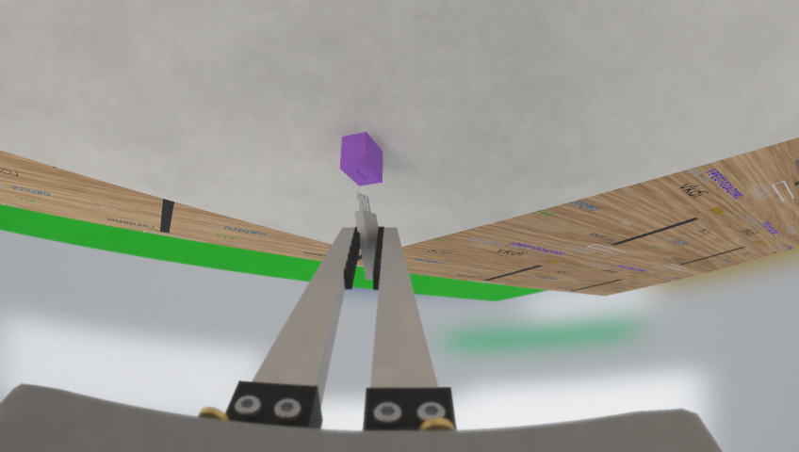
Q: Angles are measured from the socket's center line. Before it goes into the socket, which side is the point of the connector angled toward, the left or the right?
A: It's angled toward the left.
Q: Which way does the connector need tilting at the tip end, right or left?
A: Right
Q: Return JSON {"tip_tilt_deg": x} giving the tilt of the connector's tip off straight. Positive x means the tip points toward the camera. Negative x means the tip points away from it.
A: {"tip_tilt_deg": 5.4}
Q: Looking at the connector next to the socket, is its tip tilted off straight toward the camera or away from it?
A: Its tip is tilted off toward the camera.
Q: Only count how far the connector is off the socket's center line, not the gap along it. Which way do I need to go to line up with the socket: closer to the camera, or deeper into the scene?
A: Deeper into the scene.
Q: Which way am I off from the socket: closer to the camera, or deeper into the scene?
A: Closer to the camera.
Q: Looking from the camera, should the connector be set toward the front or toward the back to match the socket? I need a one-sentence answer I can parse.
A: It should be set toward the back.
